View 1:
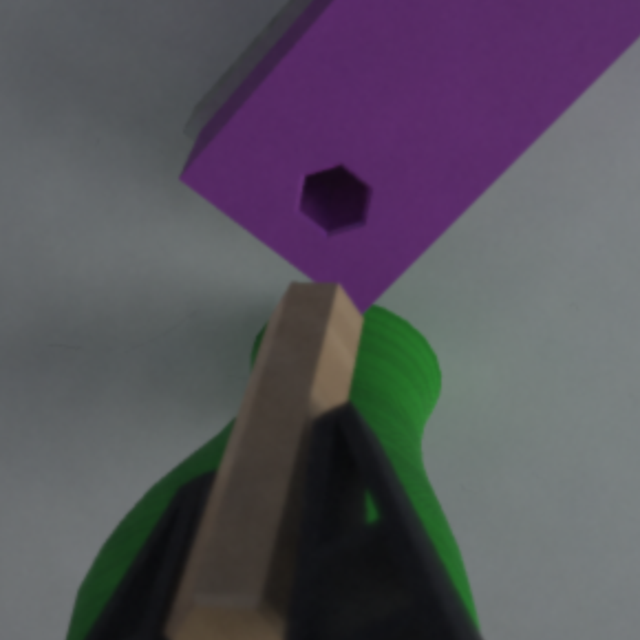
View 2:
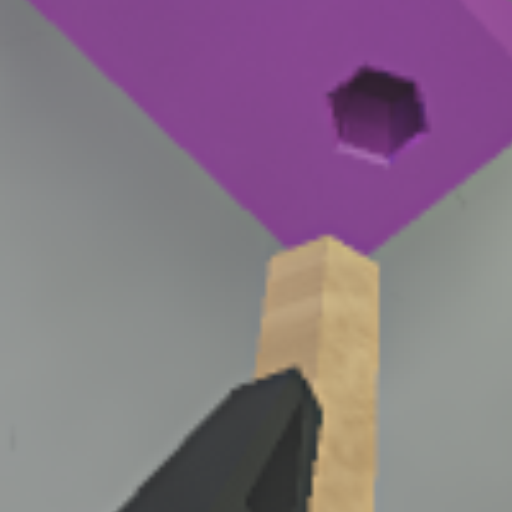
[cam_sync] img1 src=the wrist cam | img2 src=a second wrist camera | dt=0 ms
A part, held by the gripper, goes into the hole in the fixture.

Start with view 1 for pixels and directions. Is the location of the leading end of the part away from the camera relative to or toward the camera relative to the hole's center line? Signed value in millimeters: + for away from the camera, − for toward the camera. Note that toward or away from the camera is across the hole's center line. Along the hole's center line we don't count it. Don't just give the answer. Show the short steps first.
View 1: tip at (317, 313), hole at (333, 200)
View 2: tip at (323, 282), hole at (376, 115)
Let g be the gap along the axis, d the offset away from view 1's camera, and s the offset to the right in view 1
s ≈ -0.3 mm
In view 1 it looks 14.7 mm out along the axis: 0.41 g + 0.91 d = 14.7
In view 2 it looks -2.6 mm across the axis (right is positive): 1.0 d + 0.1 s = -2.6
Solving: g = 41.6 mm, d = -2.6 mm
=> -2.6
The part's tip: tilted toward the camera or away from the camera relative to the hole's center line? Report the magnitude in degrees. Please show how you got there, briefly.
Tip at (317, 313)
50 mm back along its center line: (237, 615)
If it were straight, that would be at (284, 594)
The difference has a component of 28.0 px away from the camera
At about 8.43 px/mm, that's 28.0 / 8.43 = 3.3 mm
Its back end leans asin(3.3 / 50) = 4° that way, so its tip points toward the camera
=> 4 deg toward
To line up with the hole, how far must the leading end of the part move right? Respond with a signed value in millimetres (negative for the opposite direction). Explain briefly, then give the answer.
Tip at (317, 313), hole at (333, 200)
Gap along the axis ≈ 42.0 mm
Pushed straight in, it lands at (333, 186)
Its miss has a component of 2.0 px left
Scale that way ≈ 6.13 px/mm
Offset = 2.0 / 6.13 = 0.3 mm
=> +0.3
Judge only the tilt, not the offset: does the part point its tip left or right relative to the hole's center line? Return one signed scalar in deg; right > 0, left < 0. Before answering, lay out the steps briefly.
Tip at (317, 313)
50 mm back along its center line: (237, 615)
If it were straight, that would be at (284, 594)
The difference has a component of 44.3 px left
At about 11.29 px/mm, that's 44.3 / 11.29 = 3.9 mm
Its back end leans asin(3.9 / 50) = 4° that way, so its tip points right
=> +4
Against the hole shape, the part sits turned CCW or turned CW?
CW
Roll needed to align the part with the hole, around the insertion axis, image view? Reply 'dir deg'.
ccw 18
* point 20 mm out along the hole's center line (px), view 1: (327, 255)
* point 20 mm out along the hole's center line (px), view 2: (365, 187)
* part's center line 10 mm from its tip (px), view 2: (318, 345)
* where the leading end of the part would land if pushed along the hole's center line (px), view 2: (355, 113)
